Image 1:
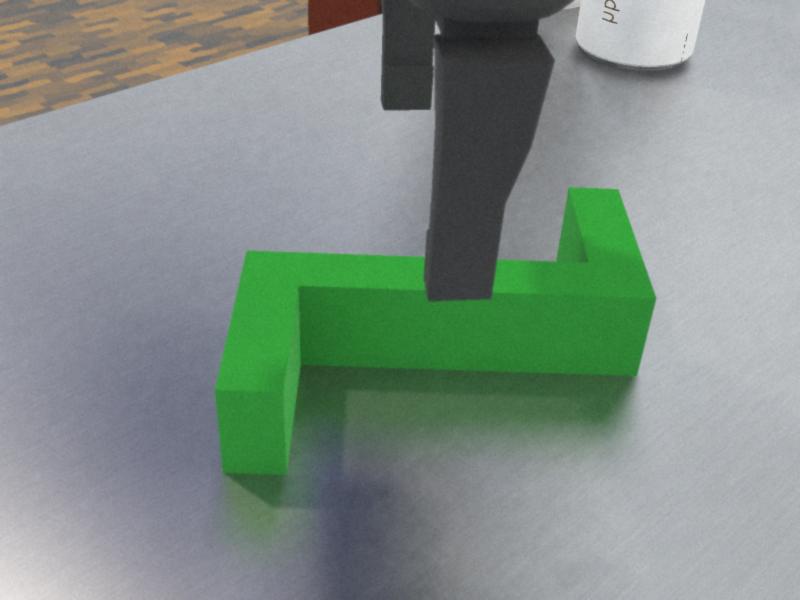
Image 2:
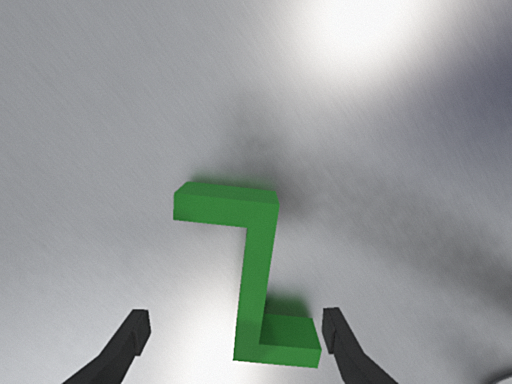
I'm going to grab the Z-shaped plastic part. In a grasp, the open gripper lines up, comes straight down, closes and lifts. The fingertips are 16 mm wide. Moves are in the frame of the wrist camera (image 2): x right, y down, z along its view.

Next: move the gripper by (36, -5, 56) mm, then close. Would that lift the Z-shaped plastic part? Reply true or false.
true
